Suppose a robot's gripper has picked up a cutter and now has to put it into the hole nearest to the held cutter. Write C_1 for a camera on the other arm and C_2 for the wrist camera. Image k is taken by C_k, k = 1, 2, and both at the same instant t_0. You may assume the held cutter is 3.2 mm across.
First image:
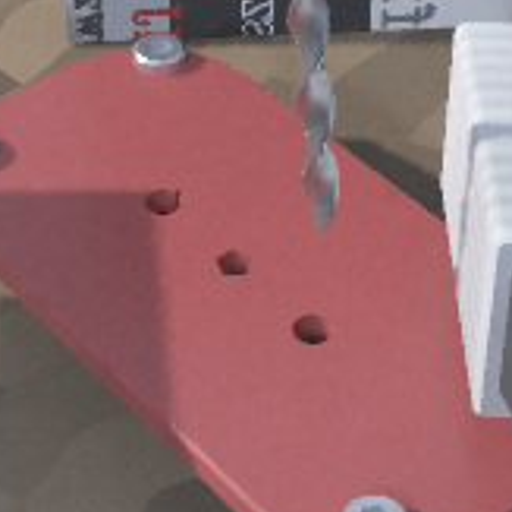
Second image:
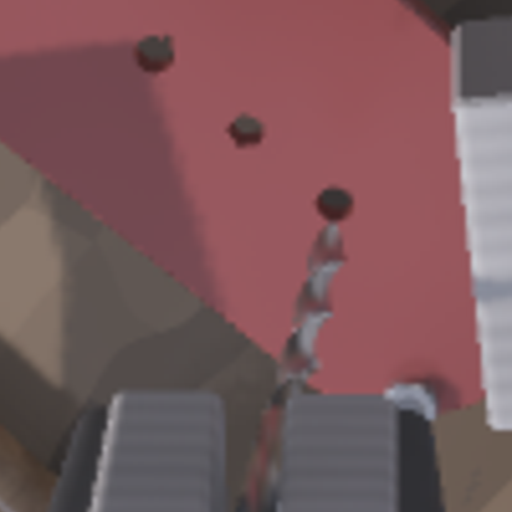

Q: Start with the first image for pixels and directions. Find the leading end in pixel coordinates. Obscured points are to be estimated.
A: [322, 217]
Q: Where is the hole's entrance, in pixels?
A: [312, 329]
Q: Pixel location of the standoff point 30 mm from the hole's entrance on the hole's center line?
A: [321, 49]
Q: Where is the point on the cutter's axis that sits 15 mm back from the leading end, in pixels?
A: [311, 74]
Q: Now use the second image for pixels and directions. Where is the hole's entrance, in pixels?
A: [335, 204]
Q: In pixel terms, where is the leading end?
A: [333, 239]
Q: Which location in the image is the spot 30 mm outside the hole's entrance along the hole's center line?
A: [316, 388]
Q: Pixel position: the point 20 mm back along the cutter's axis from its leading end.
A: [298, 366]
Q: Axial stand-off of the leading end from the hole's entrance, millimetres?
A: 11 mm
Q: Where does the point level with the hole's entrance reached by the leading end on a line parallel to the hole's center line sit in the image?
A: [339, 180]
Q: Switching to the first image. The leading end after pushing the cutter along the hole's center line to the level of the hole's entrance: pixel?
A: [319, 309]
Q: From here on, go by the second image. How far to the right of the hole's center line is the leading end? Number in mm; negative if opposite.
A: 0
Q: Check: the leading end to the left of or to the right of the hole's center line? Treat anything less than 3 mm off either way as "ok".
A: ok
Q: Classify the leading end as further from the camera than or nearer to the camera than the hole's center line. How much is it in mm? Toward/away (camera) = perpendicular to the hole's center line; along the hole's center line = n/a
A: 2 mm nearer
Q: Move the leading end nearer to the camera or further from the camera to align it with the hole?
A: Further
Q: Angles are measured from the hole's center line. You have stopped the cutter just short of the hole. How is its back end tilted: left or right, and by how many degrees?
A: Left, 5°
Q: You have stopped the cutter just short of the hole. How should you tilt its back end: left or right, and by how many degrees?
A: Right, 5°
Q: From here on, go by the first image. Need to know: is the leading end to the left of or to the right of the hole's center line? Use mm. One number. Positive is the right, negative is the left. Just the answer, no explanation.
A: 1
